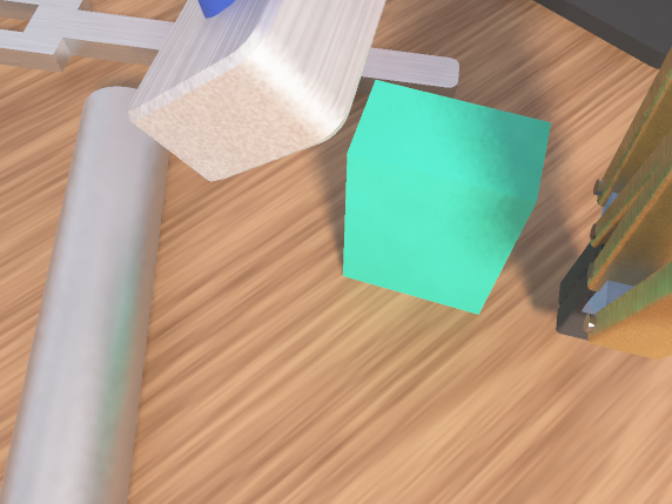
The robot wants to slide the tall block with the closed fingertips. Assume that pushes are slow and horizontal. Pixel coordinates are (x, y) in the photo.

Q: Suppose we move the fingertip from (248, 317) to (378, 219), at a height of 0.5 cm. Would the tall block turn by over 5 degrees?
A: Yes.

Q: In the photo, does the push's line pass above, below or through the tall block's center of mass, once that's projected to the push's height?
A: Above it

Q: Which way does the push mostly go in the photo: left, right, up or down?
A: right
